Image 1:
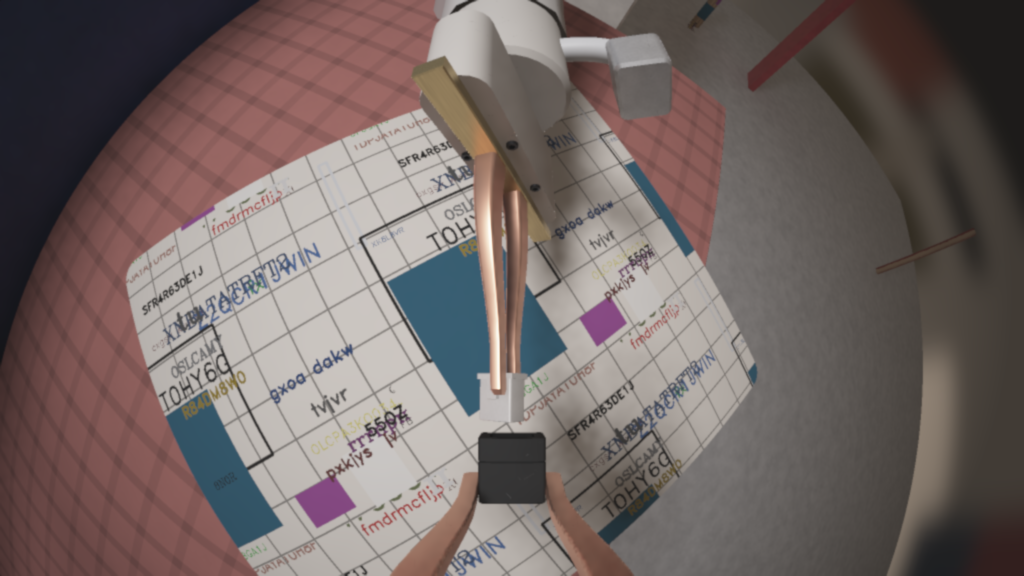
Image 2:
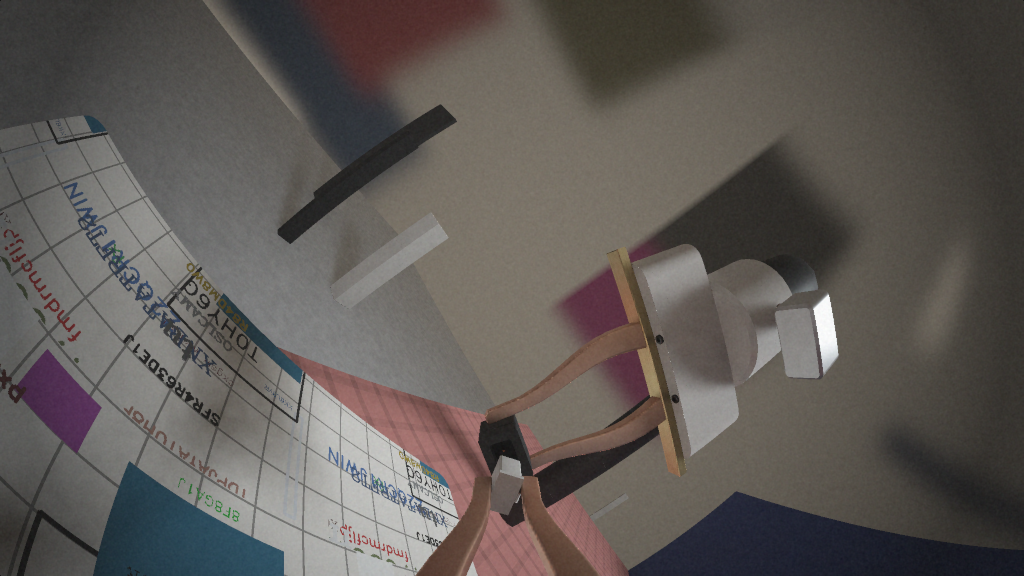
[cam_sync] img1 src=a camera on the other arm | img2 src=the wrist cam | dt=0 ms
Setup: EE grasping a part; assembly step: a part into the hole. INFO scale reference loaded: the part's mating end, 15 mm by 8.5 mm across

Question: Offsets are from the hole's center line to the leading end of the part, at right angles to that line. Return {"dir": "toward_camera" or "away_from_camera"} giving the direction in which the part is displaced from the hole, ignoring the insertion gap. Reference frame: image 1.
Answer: {"dir": "away_from_camera"}

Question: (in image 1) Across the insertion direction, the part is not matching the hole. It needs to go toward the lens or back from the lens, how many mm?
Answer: Toward the lens, 2.4 mm.

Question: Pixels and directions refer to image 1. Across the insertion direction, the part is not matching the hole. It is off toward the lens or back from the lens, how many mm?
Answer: Back from the lens, 2.4 mm.

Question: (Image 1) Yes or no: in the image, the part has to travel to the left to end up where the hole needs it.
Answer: No

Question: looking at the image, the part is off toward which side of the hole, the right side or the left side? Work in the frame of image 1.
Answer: the left side
